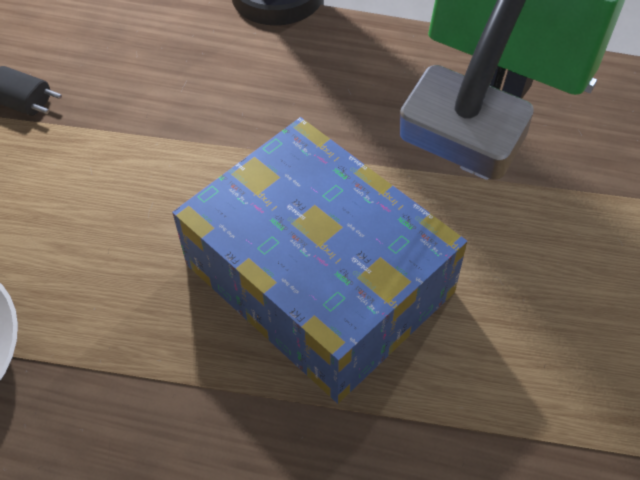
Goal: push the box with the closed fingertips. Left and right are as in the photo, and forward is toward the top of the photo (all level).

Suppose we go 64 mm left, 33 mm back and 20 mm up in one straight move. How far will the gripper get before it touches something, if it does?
All the way
